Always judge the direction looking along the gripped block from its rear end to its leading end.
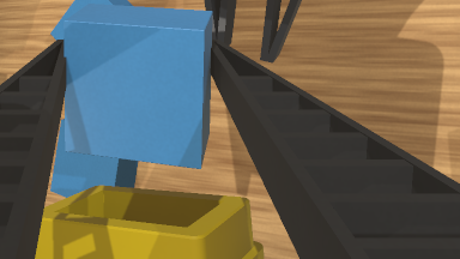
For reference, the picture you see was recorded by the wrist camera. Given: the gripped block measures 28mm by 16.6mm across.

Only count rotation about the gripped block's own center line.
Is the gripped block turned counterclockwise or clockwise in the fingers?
clockwise

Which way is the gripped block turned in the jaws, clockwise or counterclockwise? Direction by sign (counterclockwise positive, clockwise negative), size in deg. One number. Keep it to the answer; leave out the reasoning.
-15
